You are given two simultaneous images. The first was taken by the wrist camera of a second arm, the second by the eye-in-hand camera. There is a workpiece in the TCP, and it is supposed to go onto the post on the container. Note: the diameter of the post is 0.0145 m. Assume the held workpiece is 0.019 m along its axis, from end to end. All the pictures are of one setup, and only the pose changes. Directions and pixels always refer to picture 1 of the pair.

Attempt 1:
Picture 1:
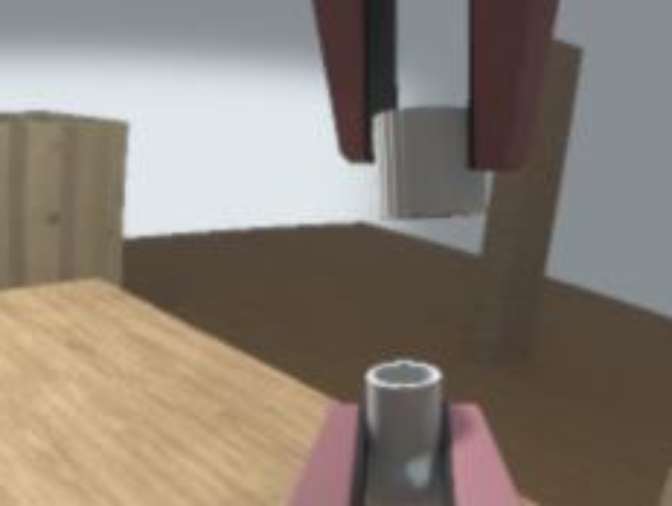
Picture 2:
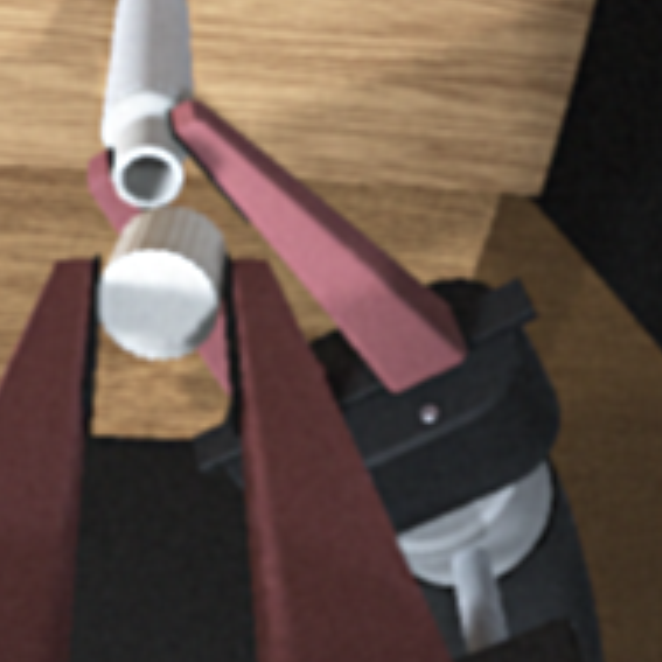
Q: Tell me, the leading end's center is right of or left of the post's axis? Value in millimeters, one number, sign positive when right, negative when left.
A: 5.4
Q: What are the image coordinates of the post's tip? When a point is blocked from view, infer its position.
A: (403, 374)

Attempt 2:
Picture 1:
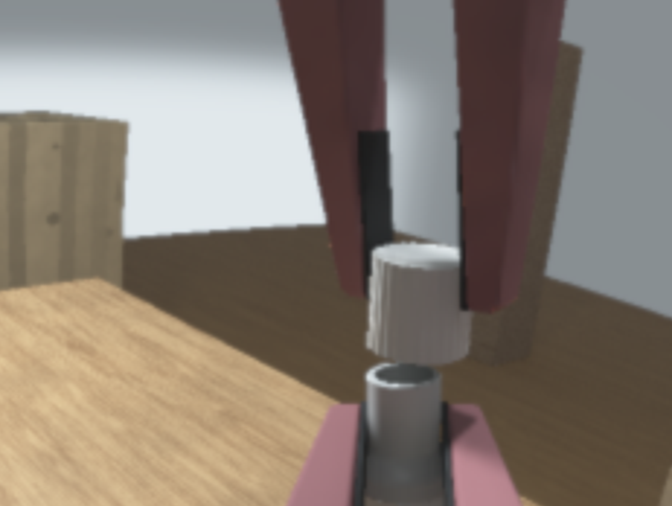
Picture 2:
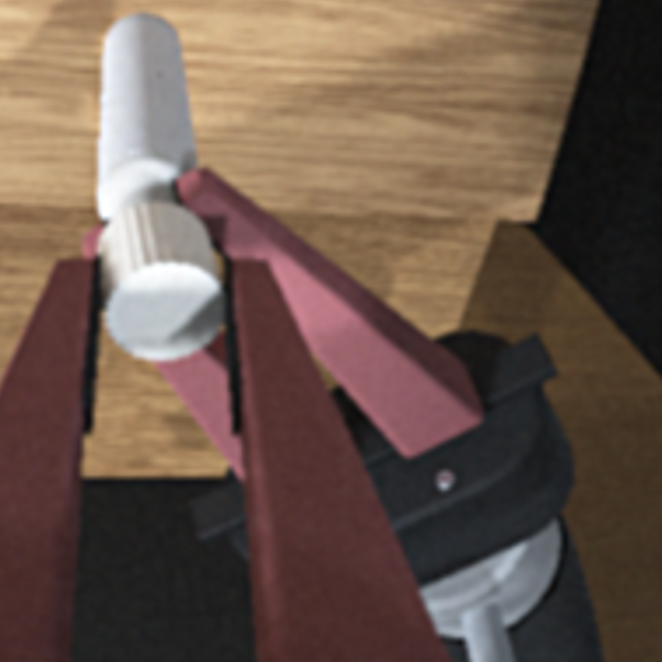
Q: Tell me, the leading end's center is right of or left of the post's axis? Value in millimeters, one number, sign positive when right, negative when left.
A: 2.9
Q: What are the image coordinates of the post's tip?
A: (403, 374)

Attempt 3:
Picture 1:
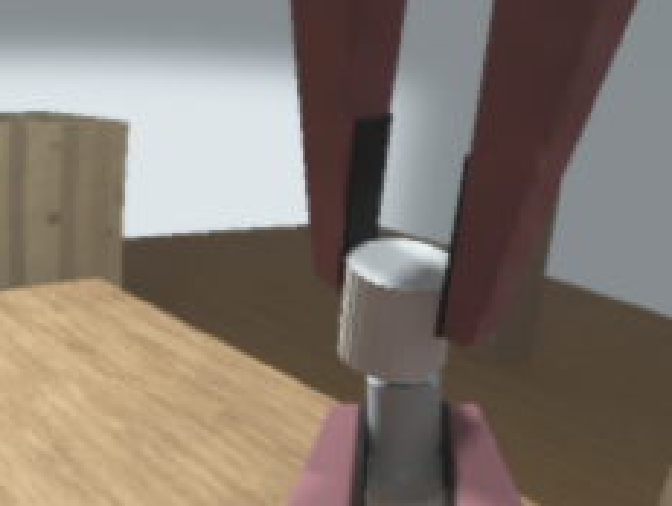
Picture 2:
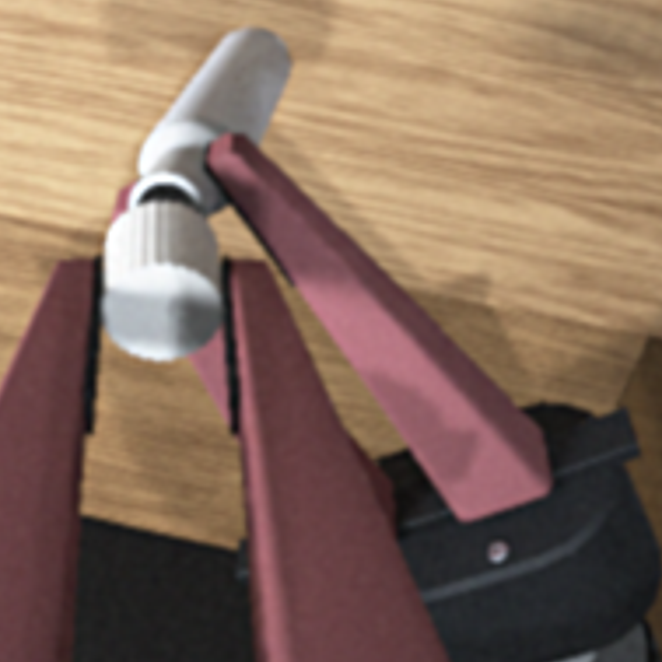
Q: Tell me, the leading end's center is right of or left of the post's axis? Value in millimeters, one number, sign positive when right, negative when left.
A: -2.2
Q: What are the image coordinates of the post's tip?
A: (403, 374)

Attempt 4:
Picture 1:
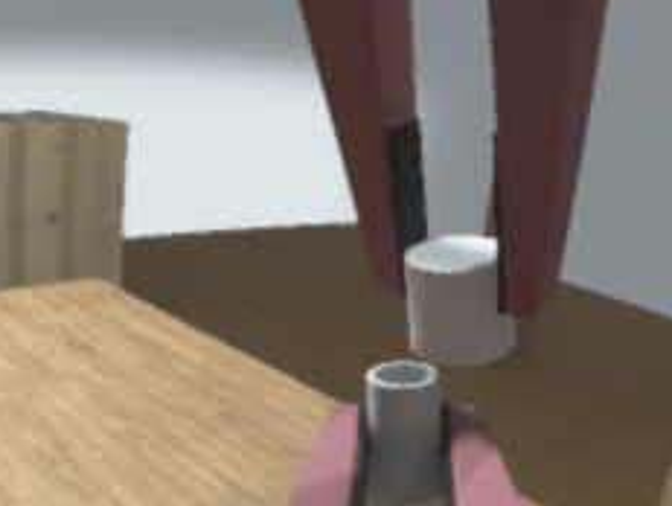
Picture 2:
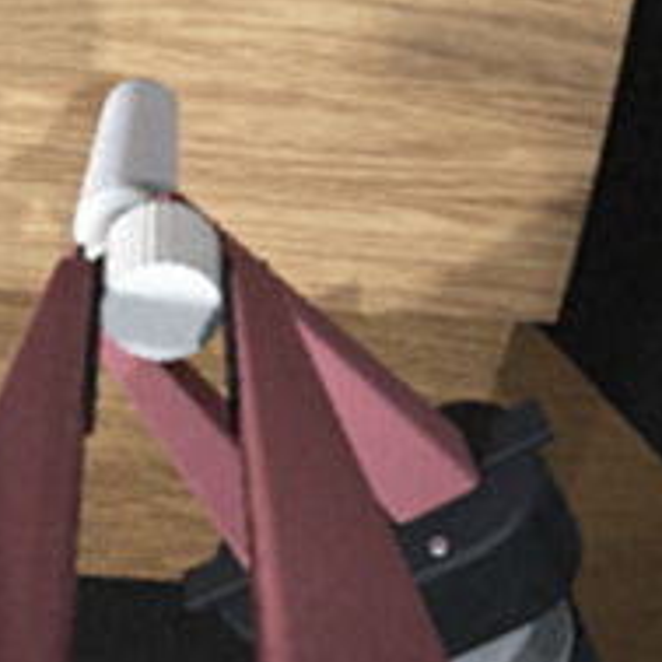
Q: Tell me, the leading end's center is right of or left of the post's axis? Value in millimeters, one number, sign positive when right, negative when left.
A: 11.5
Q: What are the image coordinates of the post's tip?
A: (403, 374)
